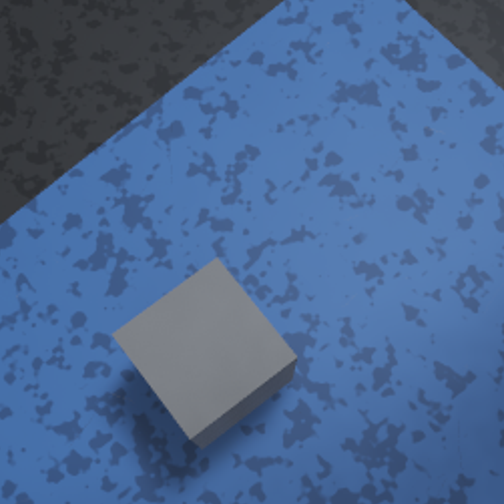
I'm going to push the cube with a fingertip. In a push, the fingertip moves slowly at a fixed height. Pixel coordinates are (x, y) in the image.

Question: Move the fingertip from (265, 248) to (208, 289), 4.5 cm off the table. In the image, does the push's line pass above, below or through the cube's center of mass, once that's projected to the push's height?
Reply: Above it

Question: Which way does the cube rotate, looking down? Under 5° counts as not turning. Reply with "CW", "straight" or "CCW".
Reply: CCW
